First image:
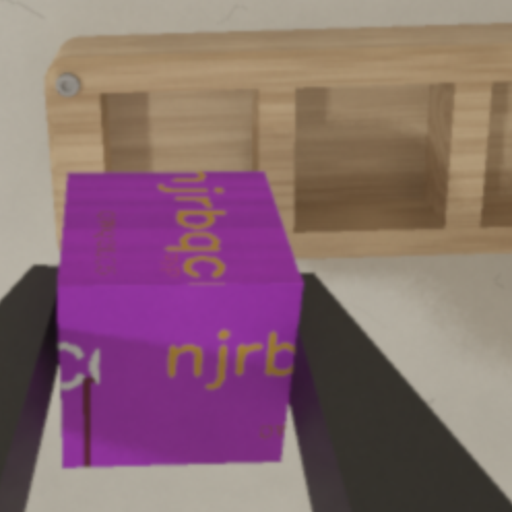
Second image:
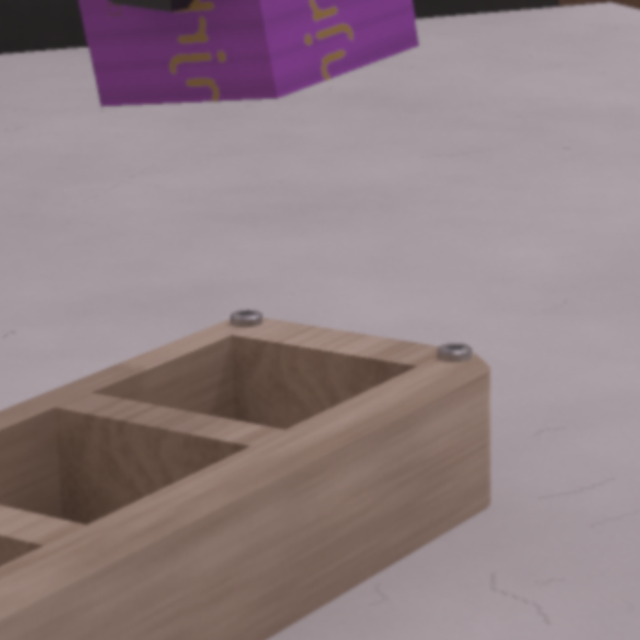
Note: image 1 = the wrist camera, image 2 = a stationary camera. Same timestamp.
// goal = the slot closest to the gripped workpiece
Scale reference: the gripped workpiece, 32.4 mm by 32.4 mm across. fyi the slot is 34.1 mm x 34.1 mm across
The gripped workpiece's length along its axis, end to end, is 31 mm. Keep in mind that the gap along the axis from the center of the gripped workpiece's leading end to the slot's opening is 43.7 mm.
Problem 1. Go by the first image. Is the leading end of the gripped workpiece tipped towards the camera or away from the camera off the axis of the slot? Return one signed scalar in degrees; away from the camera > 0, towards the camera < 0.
-8

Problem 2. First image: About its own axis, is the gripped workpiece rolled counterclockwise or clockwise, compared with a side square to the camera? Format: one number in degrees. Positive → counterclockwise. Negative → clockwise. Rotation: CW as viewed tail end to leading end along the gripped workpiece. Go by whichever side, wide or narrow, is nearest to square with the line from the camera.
-7

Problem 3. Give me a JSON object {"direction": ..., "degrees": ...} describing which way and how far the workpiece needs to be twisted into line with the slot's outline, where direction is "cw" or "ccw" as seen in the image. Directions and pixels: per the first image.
{"direction": "ccw", "degrees": 4}

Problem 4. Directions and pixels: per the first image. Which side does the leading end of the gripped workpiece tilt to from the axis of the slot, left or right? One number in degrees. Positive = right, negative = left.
-4

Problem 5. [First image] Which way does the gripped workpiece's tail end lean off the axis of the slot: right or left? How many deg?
Right, 4 deg

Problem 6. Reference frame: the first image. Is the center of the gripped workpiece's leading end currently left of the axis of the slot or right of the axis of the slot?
Left

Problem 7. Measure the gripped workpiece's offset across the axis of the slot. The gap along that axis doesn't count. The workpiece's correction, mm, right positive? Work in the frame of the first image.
3 mm
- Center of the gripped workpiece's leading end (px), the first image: (163, 254)
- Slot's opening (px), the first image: (181, 165)
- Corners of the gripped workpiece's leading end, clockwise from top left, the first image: (67, 171), (264, 171), (250, 328), (70, 331)
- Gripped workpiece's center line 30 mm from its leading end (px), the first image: (176, 375)
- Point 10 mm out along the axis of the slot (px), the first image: (181, 182)
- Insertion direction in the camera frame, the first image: [0.00, -0.31, 0.95]
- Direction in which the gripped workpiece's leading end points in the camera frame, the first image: [-0.07, -0.43, 0.90]
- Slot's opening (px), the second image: (256, 379)
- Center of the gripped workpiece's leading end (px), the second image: (261, 76)
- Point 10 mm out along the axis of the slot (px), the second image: (254, 312)
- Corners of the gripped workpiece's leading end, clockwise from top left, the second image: (100, 107), (246, 56), (419, 46), (277, 99)
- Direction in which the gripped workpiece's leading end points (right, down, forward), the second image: [0.17, 0.94, 0.29]
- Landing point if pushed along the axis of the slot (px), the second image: (271, 373)
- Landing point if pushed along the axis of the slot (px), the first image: (166, 164)

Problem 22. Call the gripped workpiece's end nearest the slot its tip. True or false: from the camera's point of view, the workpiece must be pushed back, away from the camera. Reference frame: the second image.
False

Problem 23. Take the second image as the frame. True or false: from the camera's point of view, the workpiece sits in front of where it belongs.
False
